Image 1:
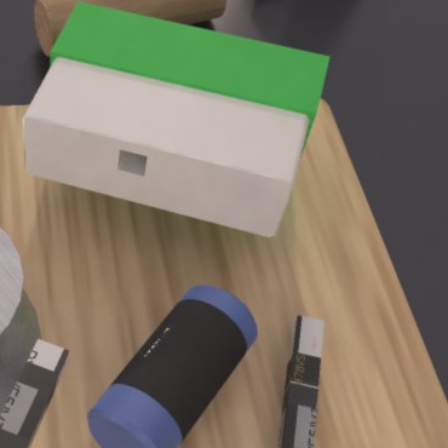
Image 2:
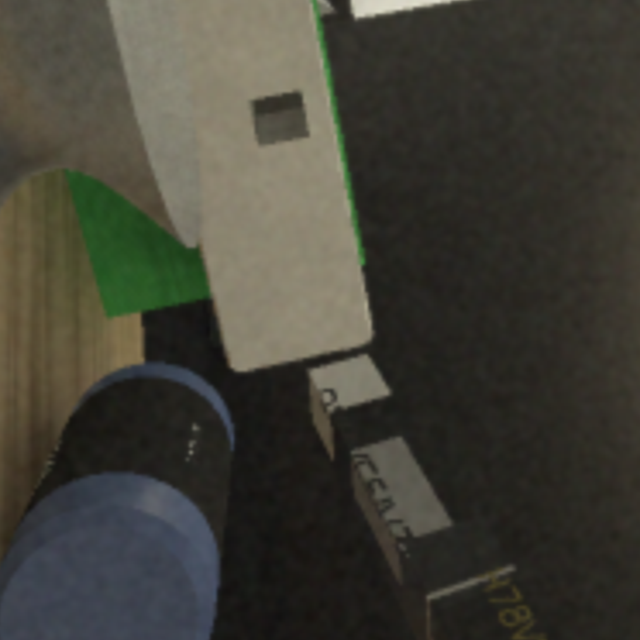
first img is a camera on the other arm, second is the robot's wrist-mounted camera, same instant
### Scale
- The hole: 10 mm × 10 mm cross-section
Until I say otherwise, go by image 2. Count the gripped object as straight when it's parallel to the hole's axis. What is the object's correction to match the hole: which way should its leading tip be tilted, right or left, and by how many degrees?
Right, 12 degrees

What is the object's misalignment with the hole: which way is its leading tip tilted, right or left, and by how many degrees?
Left, 12 degrees

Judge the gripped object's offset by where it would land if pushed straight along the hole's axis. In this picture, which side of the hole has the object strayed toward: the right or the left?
It has strayed toward the right.
